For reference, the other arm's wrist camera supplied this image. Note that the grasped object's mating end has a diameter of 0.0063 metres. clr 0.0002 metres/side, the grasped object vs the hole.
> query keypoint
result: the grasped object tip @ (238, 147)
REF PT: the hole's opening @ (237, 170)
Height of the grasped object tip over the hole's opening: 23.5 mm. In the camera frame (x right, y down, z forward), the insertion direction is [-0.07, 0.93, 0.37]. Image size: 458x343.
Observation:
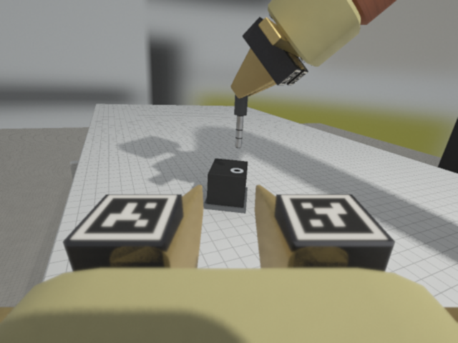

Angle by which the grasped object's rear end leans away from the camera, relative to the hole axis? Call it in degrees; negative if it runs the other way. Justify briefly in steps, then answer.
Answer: If it were straight, the grasped object would be seen about 74° from end-on
It's seen about 74° from end-on
Its rear end leans 74 - 74 = 0°
Answer: 0
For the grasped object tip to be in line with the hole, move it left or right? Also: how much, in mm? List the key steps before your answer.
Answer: Bottom at (238, 147), hole at (237, 170)
Gap along the axis ≈ 23.5 mm
Pushed straight in, it lands at (236, 171)
Its miss has a component of 0.6 px left
Scale that way ≈ 1.04 px/mm
Offset = 0.6 / 1.04 = 0.6 mm
Answer: 0.6 mm right
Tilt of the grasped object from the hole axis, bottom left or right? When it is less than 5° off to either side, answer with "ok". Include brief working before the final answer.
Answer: Bottom at (238, 147)
30 mm back along its center line: (240, 114)
If it were straight, that would be at (241, 114)
The difference has a component of 0.9 px left
At about 1.14 px/mm, that's 0.9 / 1.14 = 0.8 mm
Its rear end leans asin(0.8 / 30) = 2° that way, so its bottom points right
Answer: ok
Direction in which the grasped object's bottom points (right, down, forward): [-0.04, 0.93, 0.37]
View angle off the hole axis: 69°
